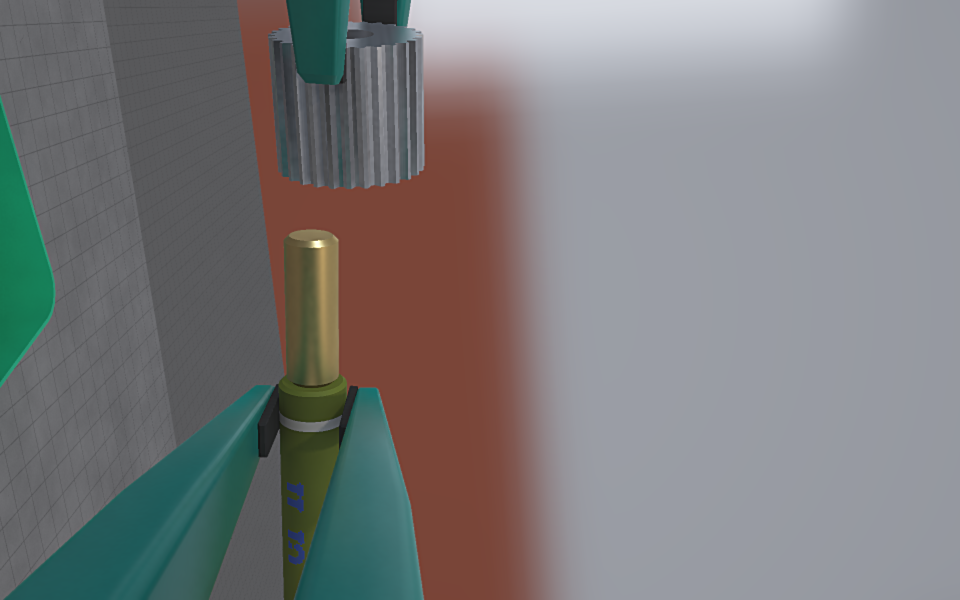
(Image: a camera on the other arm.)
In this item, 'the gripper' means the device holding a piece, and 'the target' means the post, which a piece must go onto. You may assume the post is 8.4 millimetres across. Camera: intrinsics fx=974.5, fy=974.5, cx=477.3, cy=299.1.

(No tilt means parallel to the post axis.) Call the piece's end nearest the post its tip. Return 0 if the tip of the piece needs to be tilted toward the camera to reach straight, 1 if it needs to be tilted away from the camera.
0

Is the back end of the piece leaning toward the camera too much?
Yes

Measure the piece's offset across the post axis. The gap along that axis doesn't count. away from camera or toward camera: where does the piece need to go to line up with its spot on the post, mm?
toward camera, 14 mm

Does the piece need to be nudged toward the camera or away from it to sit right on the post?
Toward it

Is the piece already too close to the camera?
No

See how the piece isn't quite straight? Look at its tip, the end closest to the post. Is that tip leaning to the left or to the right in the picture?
Right

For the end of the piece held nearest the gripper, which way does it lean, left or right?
left

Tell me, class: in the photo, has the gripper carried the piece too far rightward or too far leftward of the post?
It has carried it too far rightward.

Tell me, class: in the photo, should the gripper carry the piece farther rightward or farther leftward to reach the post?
It should carry it farther leftward.
